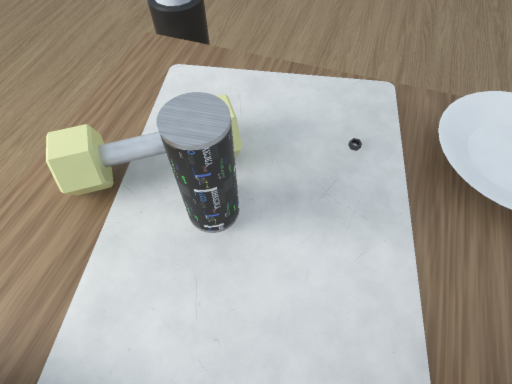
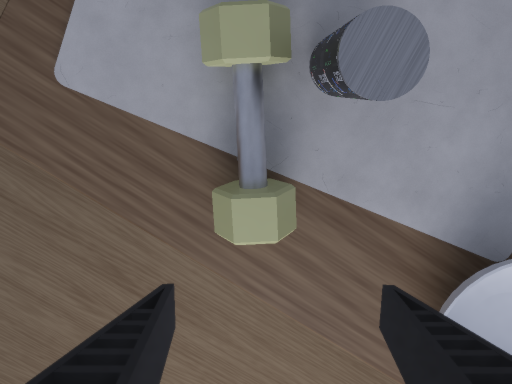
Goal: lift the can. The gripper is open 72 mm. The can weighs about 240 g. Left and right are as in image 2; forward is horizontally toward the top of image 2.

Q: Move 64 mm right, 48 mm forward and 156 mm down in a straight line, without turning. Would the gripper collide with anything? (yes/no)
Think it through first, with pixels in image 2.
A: Path of the gripper's tip: (278, 306) to (360, 127)
Height above the table: 260 mm to 104 mm
Nothing is in the way.
Answer: no
